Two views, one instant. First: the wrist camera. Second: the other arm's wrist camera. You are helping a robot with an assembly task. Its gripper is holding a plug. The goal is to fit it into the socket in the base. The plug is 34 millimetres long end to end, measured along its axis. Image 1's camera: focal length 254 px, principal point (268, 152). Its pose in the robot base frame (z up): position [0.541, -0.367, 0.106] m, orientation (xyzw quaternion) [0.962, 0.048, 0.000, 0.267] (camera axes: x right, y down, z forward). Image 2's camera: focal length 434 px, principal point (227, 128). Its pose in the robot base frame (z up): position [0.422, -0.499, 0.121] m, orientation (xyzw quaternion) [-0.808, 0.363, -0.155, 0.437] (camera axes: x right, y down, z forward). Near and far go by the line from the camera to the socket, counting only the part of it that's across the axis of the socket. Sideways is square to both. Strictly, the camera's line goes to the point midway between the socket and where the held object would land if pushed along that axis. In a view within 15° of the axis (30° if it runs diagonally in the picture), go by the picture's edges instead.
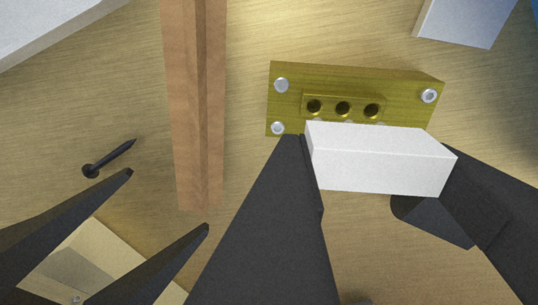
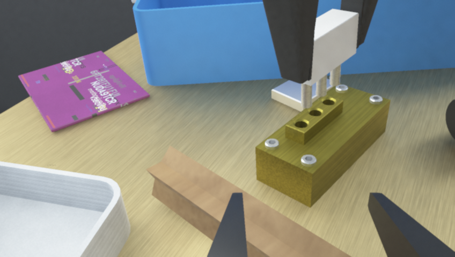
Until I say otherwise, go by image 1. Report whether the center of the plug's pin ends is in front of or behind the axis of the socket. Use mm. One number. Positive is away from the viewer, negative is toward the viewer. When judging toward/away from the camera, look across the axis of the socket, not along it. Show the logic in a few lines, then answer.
Image 1: leading end at (348, 125), socket at (343, 109)
Image 2: leading end at (321, 94), socket at (315, 112)
Let g be the gap along the axis, d the offset away from image 1's camera, and s the offset to the right in image 1
s ≈ -1.4 mm
In image 1 it looks 6.3 mm out along the axis: 0.43 g + 0.9 d + 0.01 s = 6.3
In image 2 it looks 8.3 mm out along the axis: 0.84 g + 0.08 d + 0.54 s = 8.3
Solving: g = 10.6 mm, d = 2.0 mm
So: 2.0
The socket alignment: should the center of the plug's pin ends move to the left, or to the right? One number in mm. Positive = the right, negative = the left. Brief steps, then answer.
Leading end at (348, 125), socket at (343, 109)
Gap along the axis ≈ 10.6 mm
Pushed straight in, it lands at (341, 114)
Its miss has a component of 3.6 px to the left
Scale that way ≈ 2.54 px/mm
Offset = 3.6 / 2.54 = 1.4 mm
So: 1.4
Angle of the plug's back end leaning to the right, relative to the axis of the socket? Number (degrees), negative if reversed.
1
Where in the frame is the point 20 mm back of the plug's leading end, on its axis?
(363, 150)
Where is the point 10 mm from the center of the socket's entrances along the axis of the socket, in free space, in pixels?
(348, 118)
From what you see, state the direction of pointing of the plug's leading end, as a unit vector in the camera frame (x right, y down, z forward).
[0.03, -0.48, 0.88]
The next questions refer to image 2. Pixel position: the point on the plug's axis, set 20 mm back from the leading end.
(322, 54)
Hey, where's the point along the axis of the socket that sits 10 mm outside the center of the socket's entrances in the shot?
(316, 93)
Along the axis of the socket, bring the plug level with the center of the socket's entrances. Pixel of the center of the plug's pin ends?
(319, 113)
